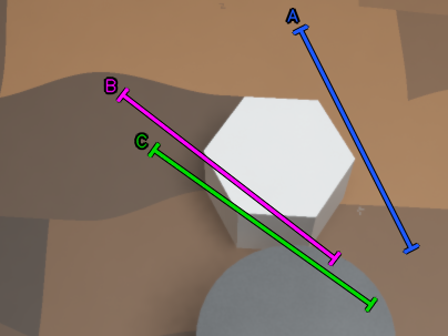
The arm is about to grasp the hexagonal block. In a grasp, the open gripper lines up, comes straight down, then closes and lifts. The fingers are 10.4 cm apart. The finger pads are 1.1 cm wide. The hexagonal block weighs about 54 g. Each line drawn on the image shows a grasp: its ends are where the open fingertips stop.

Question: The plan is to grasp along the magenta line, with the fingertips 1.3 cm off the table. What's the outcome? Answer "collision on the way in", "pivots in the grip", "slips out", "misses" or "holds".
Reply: holds
